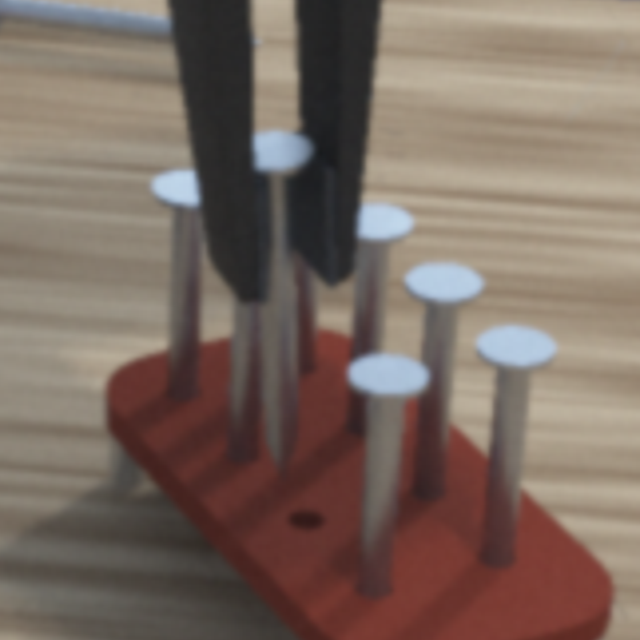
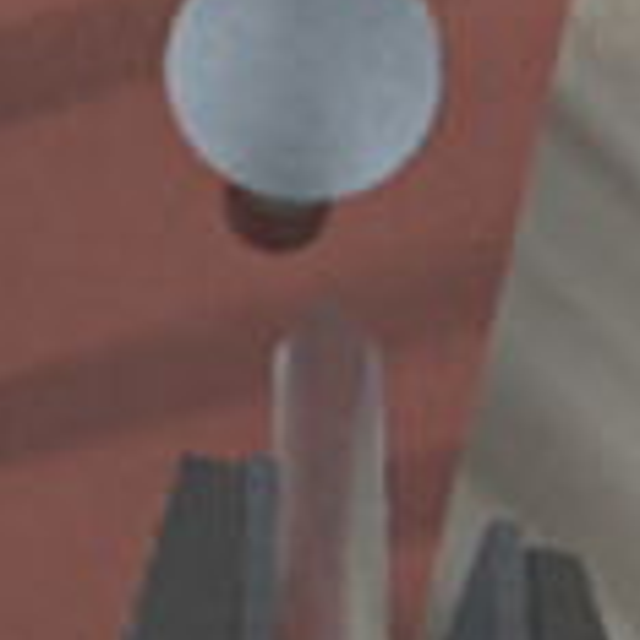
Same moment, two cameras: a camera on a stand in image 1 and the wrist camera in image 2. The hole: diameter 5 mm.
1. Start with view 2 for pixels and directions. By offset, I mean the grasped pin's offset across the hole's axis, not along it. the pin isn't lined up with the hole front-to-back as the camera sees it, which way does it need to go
forward, toward the camera
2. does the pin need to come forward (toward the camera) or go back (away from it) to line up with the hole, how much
forward, 1.5 mm
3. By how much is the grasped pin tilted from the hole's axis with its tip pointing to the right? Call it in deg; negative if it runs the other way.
-4
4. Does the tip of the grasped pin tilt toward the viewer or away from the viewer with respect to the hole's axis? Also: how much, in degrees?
1 degree toward
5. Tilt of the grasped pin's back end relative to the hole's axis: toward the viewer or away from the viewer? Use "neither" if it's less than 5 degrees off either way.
neither
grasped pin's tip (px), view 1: (283, 479)
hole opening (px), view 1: (306, 520)
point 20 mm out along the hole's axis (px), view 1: (314, 389)
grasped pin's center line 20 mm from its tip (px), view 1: (279, 348)
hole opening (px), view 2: (277, 203)
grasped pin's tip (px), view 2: (329, 300)
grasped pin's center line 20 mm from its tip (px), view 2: (327, 508)
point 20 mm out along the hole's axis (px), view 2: (237, 385)
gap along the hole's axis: 6.3 mm
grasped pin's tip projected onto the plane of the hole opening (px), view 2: (338, 245)
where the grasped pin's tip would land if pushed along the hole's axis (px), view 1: (280, 519)
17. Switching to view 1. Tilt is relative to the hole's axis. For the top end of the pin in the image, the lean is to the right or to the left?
left
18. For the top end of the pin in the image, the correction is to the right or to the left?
right
